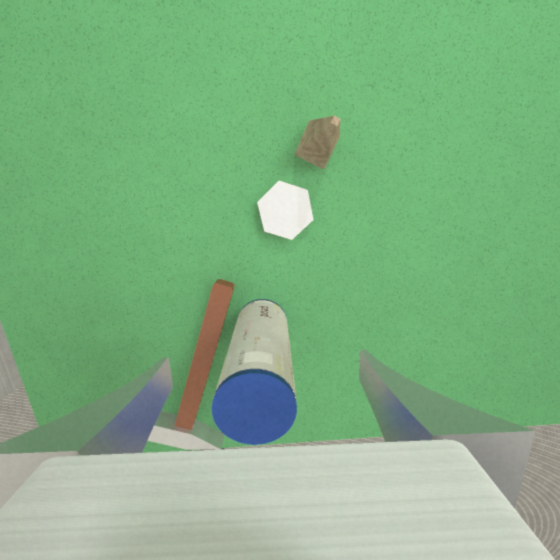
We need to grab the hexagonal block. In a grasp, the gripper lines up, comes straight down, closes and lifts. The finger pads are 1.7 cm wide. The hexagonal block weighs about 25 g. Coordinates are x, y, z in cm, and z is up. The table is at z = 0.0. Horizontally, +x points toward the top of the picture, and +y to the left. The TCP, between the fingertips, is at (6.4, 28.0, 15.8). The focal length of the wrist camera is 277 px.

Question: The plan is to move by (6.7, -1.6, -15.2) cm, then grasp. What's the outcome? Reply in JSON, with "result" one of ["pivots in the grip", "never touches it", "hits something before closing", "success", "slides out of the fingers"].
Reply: {"result": "success"}
